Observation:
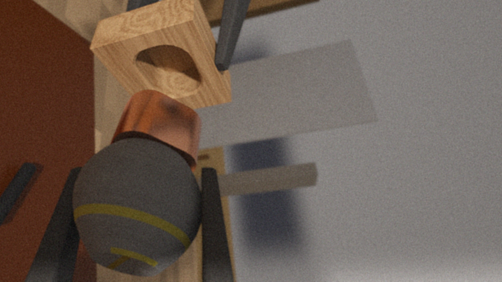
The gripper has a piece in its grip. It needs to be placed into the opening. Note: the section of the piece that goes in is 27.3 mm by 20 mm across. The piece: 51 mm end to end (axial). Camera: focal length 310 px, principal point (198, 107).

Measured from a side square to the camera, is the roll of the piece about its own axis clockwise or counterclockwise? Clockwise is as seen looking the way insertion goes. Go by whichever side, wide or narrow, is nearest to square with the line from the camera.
Clockwise
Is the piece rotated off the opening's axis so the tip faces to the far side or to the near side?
Far side
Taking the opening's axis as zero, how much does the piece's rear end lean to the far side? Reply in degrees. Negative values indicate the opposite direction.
-9
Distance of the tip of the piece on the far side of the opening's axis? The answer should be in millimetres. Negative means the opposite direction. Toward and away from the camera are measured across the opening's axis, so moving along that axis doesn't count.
-7.4
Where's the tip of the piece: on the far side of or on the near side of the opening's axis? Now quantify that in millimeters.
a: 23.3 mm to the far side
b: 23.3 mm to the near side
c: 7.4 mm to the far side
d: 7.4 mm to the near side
d
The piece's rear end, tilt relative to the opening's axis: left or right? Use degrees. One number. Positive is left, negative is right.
6
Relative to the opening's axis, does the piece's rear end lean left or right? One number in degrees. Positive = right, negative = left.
-6
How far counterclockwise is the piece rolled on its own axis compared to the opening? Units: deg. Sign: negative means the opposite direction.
38
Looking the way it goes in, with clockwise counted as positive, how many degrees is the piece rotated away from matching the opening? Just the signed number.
-38
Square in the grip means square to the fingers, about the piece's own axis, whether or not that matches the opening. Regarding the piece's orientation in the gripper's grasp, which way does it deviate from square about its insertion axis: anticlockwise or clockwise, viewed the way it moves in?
Clockwise
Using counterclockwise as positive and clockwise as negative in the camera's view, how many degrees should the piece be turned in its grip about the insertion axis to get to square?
+32°
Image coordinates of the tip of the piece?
(163, 115)
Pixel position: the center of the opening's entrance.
(169, 74)
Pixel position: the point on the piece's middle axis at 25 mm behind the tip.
(148, 174)
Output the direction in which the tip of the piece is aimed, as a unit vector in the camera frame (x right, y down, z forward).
[0.10, -0.69, 0.72]
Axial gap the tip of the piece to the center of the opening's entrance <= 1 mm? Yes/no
No
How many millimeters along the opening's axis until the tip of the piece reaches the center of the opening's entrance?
26.7 mm
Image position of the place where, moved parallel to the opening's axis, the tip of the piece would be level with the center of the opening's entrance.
(169, 62)
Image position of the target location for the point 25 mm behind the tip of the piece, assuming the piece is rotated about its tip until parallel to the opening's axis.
(156, 182)
